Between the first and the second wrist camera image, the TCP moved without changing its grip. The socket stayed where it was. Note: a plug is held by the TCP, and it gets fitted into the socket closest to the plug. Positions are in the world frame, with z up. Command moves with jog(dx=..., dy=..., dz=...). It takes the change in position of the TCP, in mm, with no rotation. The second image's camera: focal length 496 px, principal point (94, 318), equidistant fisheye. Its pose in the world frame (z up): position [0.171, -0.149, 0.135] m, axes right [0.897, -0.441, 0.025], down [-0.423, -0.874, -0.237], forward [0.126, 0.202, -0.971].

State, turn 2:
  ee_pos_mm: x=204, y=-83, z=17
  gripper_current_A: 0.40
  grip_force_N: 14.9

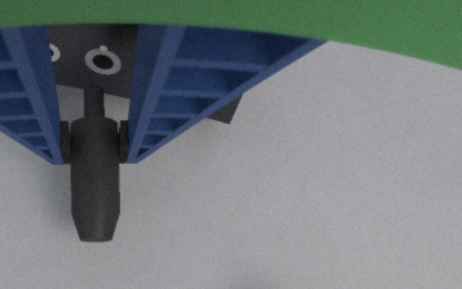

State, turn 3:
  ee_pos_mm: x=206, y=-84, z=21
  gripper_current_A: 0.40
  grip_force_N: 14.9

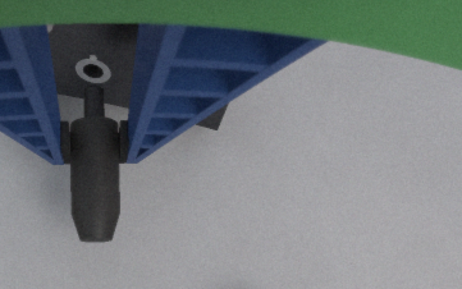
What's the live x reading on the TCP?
206 mm
